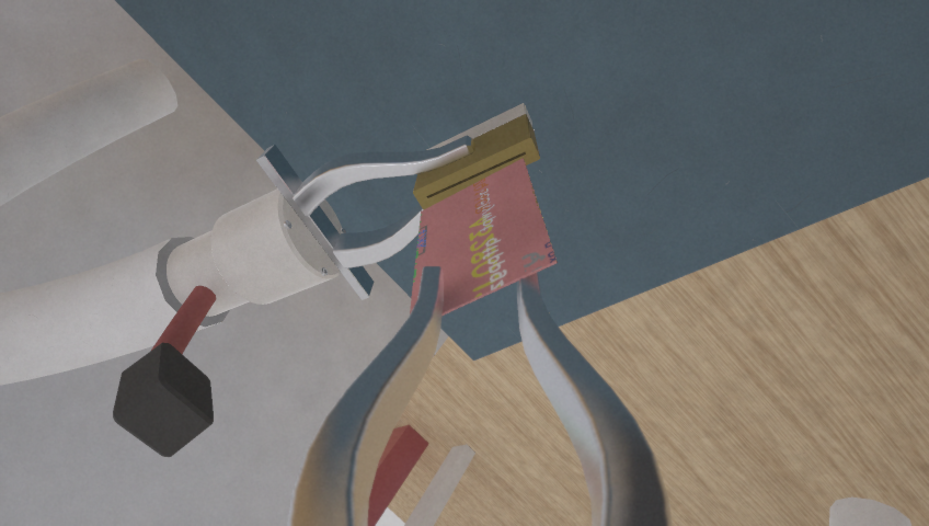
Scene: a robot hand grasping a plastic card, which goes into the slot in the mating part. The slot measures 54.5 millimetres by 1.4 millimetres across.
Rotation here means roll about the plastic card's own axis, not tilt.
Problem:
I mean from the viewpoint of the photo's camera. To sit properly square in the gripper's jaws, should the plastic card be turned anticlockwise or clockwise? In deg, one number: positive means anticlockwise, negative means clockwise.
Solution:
-28
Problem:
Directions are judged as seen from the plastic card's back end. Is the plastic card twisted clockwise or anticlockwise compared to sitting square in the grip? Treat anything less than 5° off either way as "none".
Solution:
Anticlockwise
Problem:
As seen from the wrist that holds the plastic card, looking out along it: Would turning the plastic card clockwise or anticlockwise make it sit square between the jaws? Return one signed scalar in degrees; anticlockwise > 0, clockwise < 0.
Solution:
-28
